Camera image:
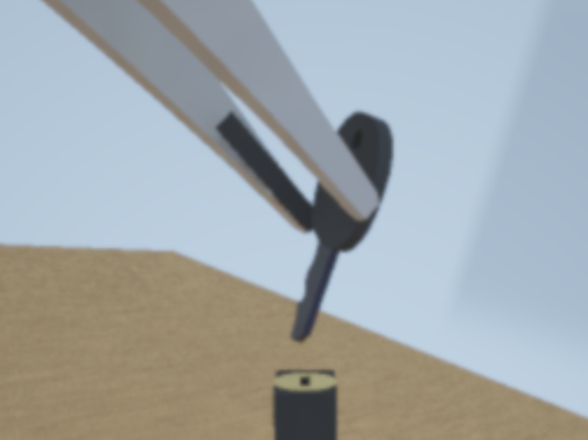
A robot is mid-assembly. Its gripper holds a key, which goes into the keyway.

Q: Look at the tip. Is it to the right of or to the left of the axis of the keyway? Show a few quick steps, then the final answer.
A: Tip at (296, 340), keyway at (305, 381)
Gap along the axis ≈ 9.2 mm
Pushed straight in, it lands at (296, 381)
Its miss has a component of 8.6 px to the left
Scale that way ≈ 4.5 px/mm
Offset = 8.6 / 4.5 = 1.9 mm
Answer: Left
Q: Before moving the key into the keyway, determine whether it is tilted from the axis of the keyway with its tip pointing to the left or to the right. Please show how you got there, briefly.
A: Tip at (296, 340)
30 mm back along its center line: (343, 201)
If it were straight, that would be at (294, 190)
The difference has a component of 49.3 px to the right
At about 5.02 px/mm, that's 49.3 / 5.02 = 9.8 mm
Its back end leans asin(9.8 / 30) = 19° that way, so its tip points to the left
Answer: Left
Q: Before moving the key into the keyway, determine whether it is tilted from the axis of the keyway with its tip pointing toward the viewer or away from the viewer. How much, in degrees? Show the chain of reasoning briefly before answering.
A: If it were straight, the key would be seen about 78° from end-on
It's seen about 73° from end-on
Its back end leans 78 - 73 = 5° toward the viewer, so its tip points away from the viewer
Answer: Away, 5°
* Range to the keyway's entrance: 16.4 cm
